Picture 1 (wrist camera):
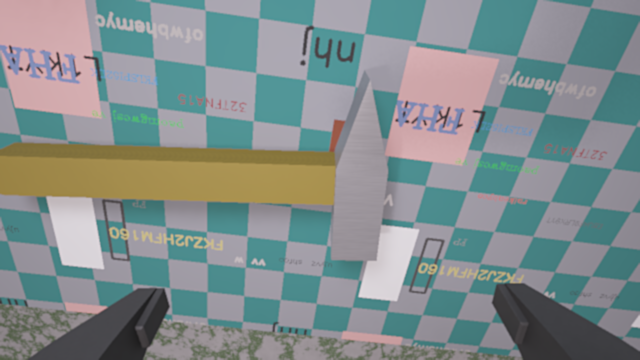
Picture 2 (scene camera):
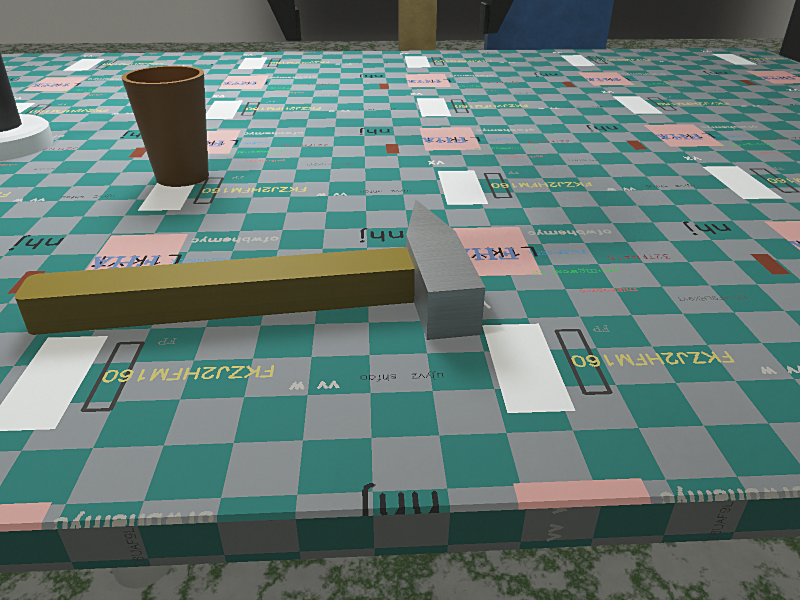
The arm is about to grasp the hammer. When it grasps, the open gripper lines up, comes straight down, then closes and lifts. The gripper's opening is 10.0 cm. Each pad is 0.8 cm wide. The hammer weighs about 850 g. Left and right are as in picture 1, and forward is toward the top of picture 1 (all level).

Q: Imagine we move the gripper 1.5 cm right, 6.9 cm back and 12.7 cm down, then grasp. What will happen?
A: It swings in the fingers, since they grip too far from its center of mass.

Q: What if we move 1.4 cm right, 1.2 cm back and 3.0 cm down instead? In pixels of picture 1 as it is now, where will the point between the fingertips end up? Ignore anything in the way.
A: (362, 261)

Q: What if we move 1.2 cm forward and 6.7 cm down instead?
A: (327, 168)
